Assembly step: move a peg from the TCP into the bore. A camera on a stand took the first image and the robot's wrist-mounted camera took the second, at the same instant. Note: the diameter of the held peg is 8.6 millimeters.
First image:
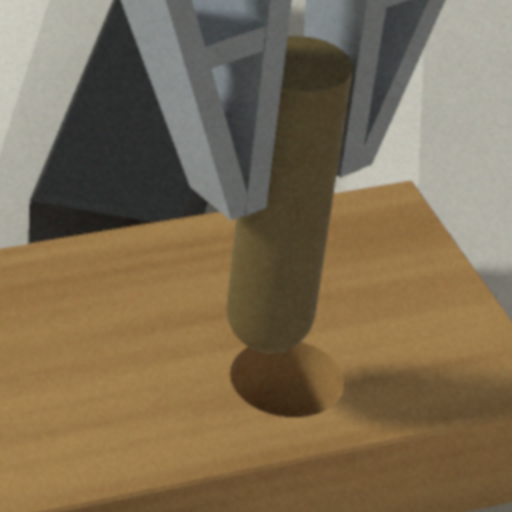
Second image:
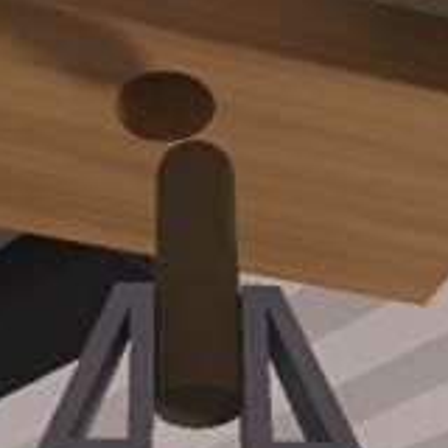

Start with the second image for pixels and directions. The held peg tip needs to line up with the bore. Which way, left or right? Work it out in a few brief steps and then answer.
Leading end at [194, 150], bore at [164, 107]
Gap along the axis ≈ 6.4 mm
Pushed straight in, it lands at [194, 107]
Its miss has a component of 29.7 px right
Scale that way ≈ 8.87 px/mm
Offset = 29.7 / 8.87 = 3.3 mm
Answer: Left

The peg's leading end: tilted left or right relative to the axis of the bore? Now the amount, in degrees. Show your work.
Leading end at [194, 150]
30 mm back along its center line: [198, 383]
If it were straight, that would be at [198, 383]
The difference has a component of 0.0 px left
At about 10.41 px/mm, that's 0.0 / 10.41 = 0.0 mm
Its tail end leans asin(0.0 / 30) = 0° that way
Answer: 0 degrees
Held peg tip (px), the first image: [266, 341]
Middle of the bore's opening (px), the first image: [286, 377]
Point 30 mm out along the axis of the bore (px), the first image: [321, 135]
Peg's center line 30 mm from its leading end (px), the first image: [300, 87]
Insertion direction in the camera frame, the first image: [-0.06, 0.79, 0.62]
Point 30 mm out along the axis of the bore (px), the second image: [163, 327]
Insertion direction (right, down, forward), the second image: [0.02, -0.82, 0.57]
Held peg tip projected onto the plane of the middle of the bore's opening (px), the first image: [260, 389]
